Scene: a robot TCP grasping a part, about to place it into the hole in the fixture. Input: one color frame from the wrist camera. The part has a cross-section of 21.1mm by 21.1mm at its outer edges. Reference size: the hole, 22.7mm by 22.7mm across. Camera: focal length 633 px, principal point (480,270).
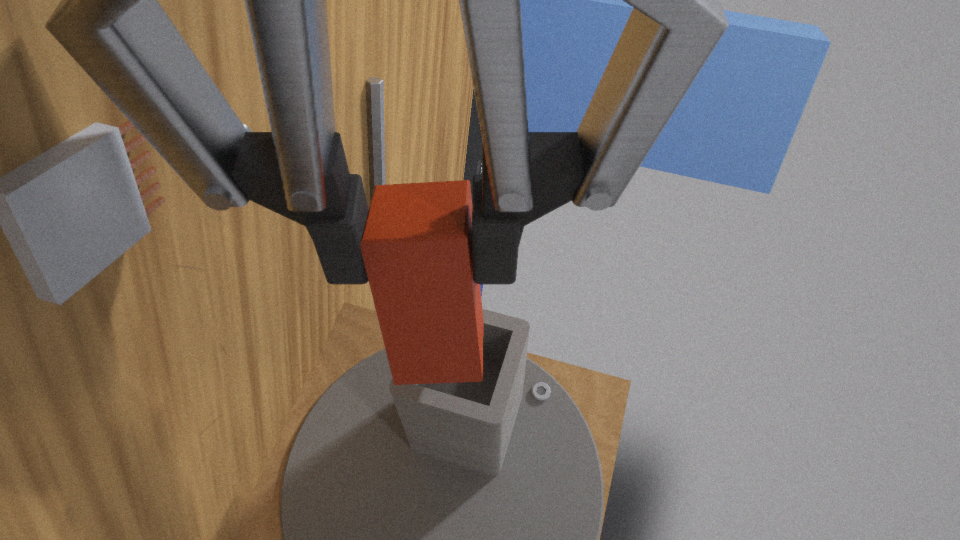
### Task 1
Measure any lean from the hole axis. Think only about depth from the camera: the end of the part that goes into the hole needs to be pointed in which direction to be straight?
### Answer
Away from the camera
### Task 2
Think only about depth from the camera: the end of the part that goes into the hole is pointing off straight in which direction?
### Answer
Toward the camera
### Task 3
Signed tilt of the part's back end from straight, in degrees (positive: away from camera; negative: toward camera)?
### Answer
+18°
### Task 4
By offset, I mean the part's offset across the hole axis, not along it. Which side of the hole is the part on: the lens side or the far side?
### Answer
the lens side
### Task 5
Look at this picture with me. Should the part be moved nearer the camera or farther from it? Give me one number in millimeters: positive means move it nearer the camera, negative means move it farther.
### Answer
-4.0 mm
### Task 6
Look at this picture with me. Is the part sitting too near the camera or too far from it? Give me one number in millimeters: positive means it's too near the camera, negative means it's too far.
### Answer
+4.0 mm
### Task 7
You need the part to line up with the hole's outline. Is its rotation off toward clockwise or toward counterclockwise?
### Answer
It's off toward counterclockwise.
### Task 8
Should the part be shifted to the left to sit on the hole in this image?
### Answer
No
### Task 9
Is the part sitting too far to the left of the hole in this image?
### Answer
Yes
